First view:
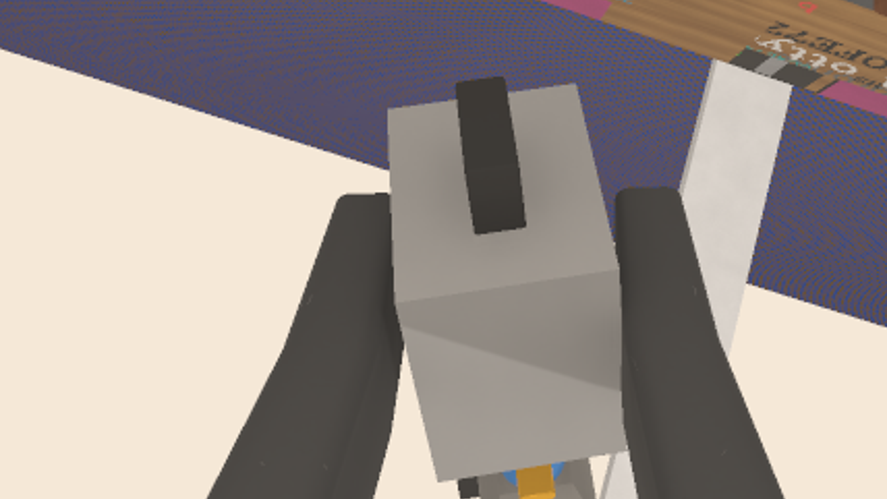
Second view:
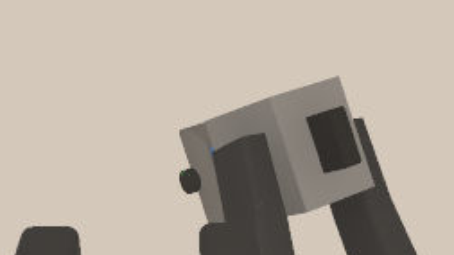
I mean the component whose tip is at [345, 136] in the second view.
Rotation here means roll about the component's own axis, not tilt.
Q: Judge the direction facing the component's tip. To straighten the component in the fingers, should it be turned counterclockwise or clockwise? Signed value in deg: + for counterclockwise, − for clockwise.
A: -7.6
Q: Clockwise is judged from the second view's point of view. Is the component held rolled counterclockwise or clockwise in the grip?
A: counterclockwise
